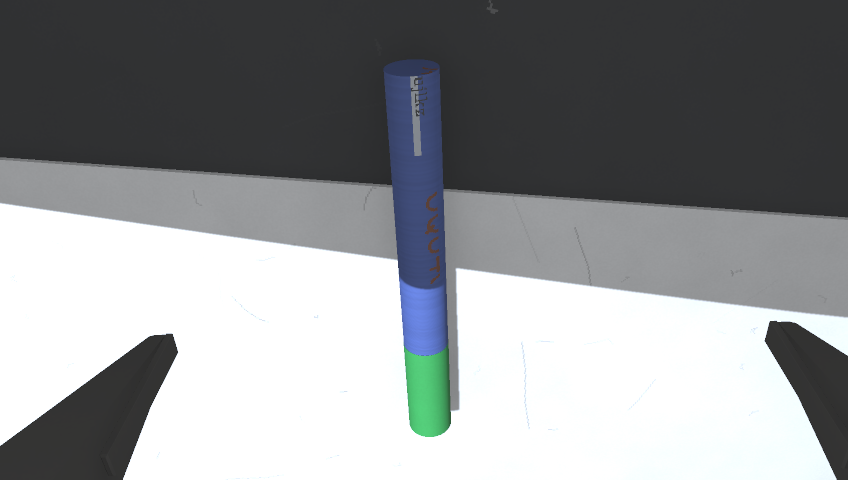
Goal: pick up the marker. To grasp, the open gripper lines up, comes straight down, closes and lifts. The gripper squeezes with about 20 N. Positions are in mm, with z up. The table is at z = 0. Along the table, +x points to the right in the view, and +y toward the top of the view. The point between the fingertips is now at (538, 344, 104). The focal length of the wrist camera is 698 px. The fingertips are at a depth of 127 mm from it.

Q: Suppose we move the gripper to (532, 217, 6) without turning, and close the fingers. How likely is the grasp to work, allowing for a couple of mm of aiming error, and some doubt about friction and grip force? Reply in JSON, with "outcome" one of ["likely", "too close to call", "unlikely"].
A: {"outcome": "unlikely"}

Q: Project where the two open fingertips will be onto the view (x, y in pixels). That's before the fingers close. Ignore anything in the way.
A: (301, 431) and (571, 428)

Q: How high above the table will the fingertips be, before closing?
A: 6 mm
